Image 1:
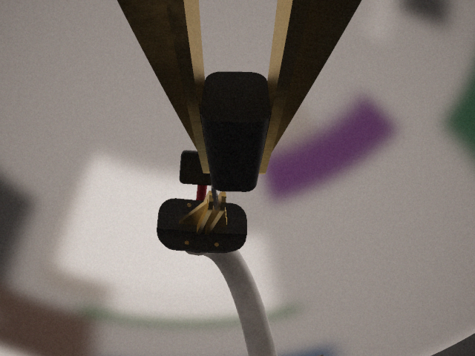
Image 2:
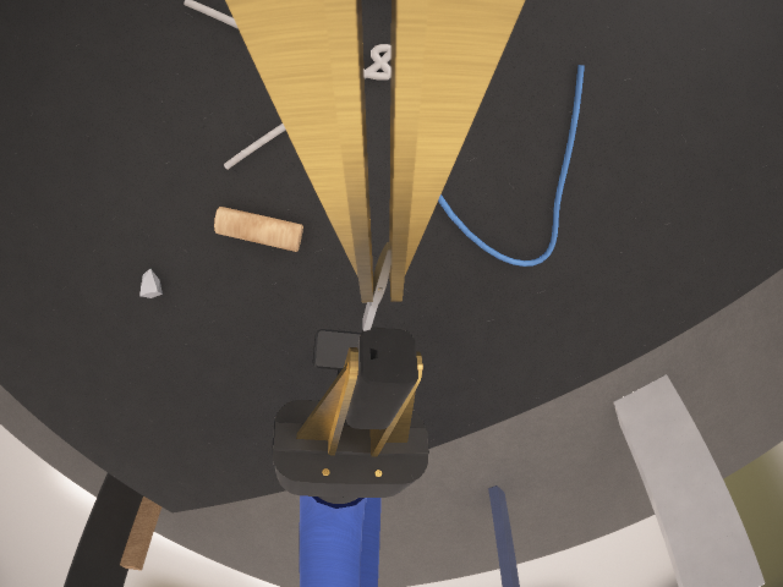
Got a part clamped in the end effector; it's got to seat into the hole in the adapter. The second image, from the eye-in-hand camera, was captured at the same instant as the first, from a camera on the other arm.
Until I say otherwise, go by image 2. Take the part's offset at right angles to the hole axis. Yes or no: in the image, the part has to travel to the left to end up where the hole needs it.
No

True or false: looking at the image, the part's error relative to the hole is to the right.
False

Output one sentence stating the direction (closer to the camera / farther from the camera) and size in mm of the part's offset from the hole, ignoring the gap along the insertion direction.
The part is 2.5 mm closer to the camera.

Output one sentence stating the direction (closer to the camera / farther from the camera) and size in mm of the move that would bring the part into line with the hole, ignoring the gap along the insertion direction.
Move it 2.5 mm farther from the camera.

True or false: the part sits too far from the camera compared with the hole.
False
